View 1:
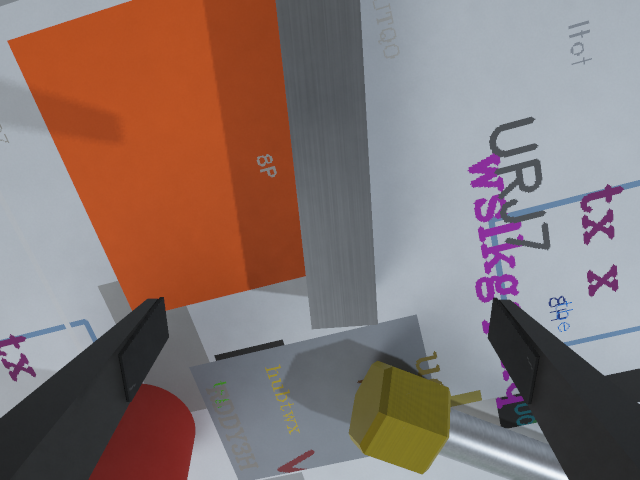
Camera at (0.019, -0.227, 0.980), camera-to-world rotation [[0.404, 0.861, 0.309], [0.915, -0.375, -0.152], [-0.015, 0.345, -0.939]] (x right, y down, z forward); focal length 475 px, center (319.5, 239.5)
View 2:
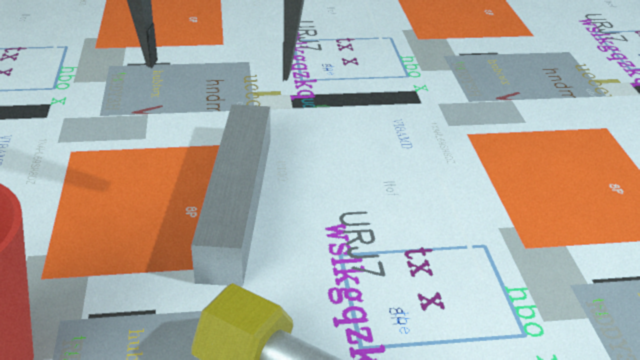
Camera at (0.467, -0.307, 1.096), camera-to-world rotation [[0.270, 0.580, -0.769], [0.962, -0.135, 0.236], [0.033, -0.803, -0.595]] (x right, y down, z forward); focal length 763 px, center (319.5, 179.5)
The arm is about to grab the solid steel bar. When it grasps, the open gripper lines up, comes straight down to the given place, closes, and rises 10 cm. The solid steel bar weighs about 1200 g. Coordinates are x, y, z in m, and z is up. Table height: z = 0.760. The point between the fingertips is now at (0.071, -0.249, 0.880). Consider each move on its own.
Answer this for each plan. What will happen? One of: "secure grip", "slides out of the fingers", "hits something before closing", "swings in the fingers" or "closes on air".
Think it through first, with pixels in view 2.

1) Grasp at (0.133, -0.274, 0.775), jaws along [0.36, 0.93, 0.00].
Open fingertips: (140, 274) and (268, 285)
Their height above the table: 0.015 m
Way in: clear.
Between the pads: nothing. They close 0.005 m to the side of it.
Answer: closes on air

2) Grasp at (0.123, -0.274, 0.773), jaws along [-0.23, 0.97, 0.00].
Open fingertips: (139, 292) and (258, 252)
Their height above the table: 0.013 m
Way in: clear.
The fingers overlap it by 0.019 m from their tips.
They meet a corner or a slope.
That's too steep for friction to hold.
Answer: slides out of the fingers

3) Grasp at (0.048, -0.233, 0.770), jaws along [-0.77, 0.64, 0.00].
Open fingertips: (216, 224) and (270, 164)
Their height above the table: 0.010 m
Way in: a finger hits the solid steel bar at (221, 201).
Answer: hits something before closing

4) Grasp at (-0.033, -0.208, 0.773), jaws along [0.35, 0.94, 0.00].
Open fingertips: (206, 120) and (304, 127)
Their height above the table: 0.013 m
Way in: clear.
The fingers overlap it by 0.018 m from their tips.
Width at the pads: 0.029 m
Once gripped, the pads press on it head-on.
Weight: about 1200 g
Center of mass: (236, 185), 0.082 m horizontally from the middle of where it's gripped
That's more twist than the pads can resist.
Answer: swings in the fingers

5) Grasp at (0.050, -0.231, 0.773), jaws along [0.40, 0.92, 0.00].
Open fingertips: (193, 184) and (302, 196)
Their height above the table: 0.013 m
Way in: clear.
The fingers overlap it by 0.019 m from their tips.
Width at the pads: 0.030 m
Once gripped, the pads press on it head-on.
Weight: about 1200 g
Center of mass: (236, 185), 0.001 m horizontally from the middle of where it's gripped
The pads can hold that.
Answer: secure grip
